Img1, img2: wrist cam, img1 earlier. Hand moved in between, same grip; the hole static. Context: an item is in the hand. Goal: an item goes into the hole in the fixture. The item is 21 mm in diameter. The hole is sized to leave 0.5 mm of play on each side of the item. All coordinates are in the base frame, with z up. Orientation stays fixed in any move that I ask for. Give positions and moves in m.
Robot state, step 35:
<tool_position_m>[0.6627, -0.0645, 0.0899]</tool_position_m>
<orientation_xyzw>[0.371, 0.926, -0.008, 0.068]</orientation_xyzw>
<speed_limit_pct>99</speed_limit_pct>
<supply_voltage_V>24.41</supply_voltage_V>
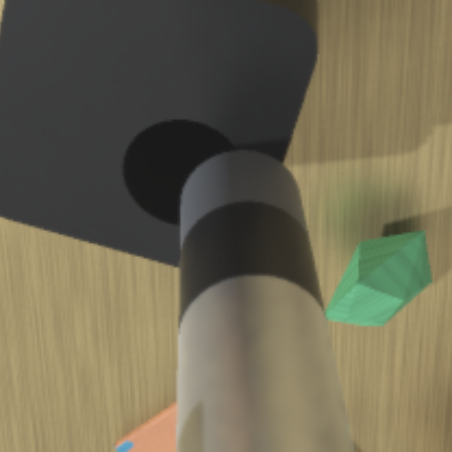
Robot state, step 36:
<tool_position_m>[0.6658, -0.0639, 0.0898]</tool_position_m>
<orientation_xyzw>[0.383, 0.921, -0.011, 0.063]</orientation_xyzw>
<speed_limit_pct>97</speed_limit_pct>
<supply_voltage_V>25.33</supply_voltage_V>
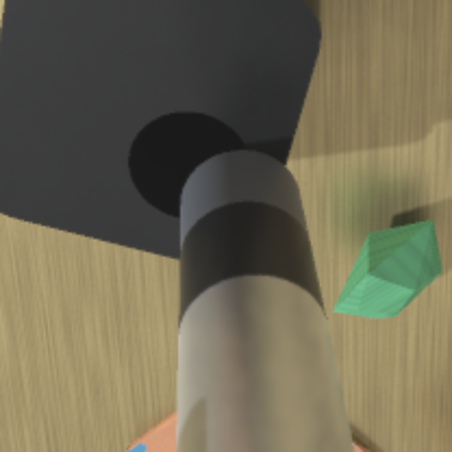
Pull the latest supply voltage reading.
25.33 V
